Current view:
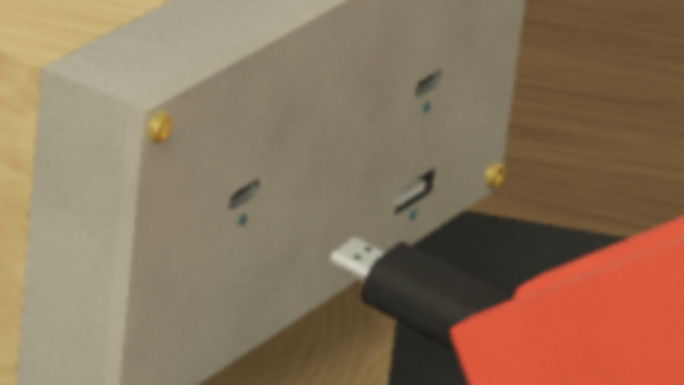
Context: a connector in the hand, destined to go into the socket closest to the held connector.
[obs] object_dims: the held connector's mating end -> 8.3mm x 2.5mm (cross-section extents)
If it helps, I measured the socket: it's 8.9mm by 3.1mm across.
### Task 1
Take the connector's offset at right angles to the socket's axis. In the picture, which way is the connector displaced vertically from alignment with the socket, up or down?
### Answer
Down

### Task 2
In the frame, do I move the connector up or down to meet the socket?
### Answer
up

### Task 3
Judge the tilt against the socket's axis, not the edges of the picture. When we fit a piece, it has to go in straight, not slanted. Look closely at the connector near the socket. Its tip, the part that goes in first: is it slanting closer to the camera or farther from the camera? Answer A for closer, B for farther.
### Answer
A

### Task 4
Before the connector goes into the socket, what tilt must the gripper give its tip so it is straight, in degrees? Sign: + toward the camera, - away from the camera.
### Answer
-8°

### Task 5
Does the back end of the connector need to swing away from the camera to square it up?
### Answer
No

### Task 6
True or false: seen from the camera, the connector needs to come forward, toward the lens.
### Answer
True

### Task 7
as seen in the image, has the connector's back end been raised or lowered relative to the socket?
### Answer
it's been lowered.

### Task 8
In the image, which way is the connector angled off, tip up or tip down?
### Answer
Tip up
